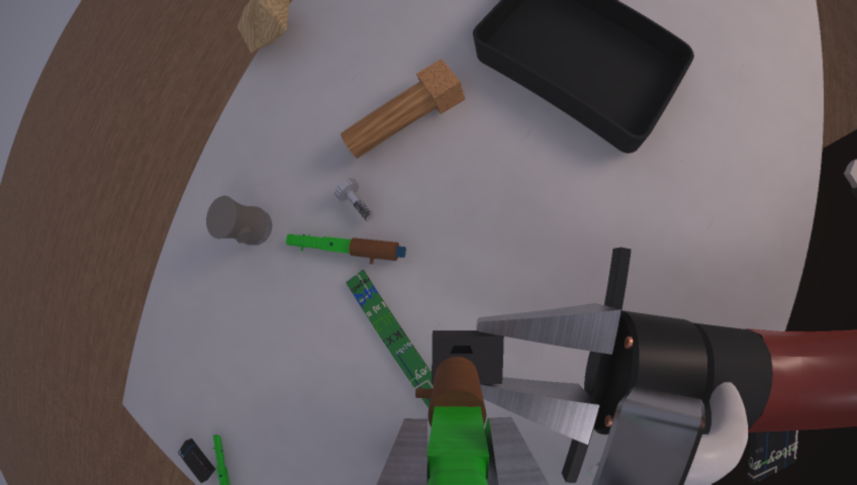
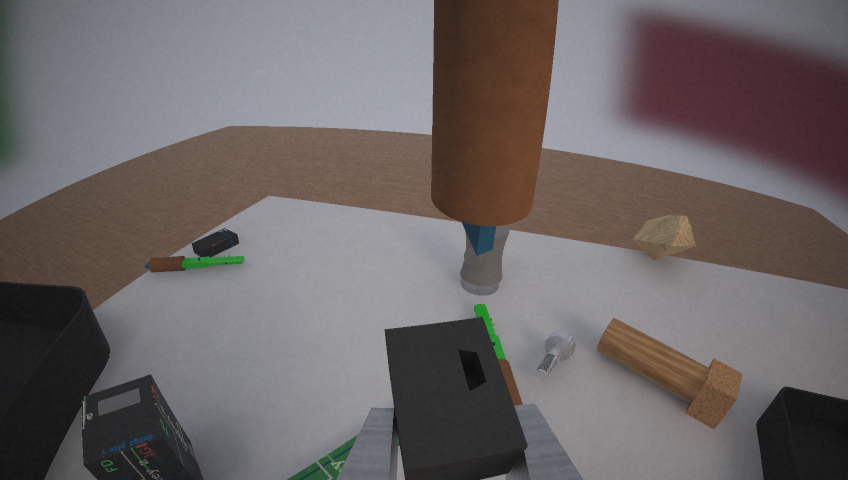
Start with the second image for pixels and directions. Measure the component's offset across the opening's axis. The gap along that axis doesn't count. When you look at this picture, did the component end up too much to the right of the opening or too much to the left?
left
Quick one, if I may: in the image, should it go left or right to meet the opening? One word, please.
right
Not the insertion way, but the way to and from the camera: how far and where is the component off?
2.7 mm too far from the camera
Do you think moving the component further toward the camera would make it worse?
No
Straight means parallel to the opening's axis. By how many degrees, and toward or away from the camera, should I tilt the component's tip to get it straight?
2.4 degrees, away from the camera.
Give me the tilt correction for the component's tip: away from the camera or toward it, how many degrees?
Away from the camera, 2.4°
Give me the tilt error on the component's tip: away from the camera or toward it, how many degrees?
Toward the camera, 2.4°
